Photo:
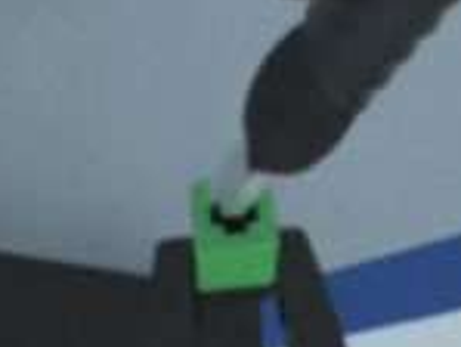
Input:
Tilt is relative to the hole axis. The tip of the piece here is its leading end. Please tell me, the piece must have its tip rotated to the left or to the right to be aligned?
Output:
To the right.
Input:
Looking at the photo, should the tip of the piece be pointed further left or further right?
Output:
It should be pointed further right.
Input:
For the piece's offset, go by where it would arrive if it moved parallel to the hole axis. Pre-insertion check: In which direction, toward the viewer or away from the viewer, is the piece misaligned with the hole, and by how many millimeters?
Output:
Toward the viewer, 0.9 mm
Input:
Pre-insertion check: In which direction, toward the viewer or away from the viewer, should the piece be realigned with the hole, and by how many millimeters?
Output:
Away from the viewer, 0.9 mm
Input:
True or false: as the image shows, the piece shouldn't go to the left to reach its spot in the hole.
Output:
True
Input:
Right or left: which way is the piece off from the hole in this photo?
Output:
It's off to the left.
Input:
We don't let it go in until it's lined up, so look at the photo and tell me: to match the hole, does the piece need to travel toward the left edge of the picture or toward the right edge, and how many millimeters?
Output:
Toward the right edge, 0.9 mm
